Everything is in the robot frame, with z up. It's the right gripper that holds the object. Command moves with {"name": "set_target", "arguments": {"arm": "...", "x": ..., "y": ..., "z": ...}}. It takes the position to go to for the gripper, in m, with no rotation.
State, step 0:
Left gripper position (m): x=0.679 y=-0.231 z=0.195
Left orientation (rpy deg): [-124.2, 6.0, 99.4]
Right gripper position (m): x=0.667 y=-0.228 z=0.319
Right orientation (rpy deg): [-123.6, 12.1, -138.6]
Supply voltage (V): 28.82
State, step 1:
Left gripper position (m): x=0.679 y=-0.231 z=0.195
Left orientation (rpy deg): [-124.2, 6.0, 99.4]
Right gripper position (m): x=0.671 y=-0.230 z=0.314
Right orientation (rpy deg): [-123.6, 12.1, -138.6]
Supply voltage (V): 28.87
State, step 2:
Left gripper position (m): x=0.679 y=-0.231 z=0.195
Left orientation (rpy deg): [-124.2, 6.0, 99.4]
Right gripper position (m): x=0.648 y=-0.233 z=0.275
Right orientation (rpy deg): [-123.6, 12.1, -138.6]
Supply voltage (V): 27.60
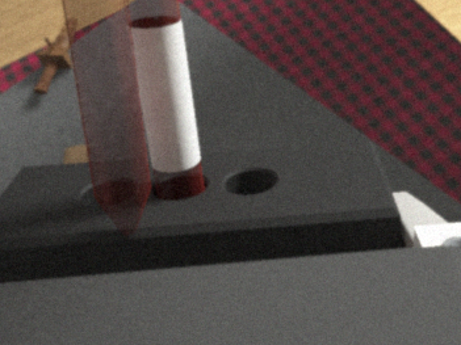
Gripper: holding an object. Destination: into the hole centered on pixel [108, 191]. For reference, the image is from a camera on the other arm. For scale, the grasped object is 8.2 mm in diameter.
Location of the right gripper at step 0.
x=0.667 y=-0.228 z=0.319
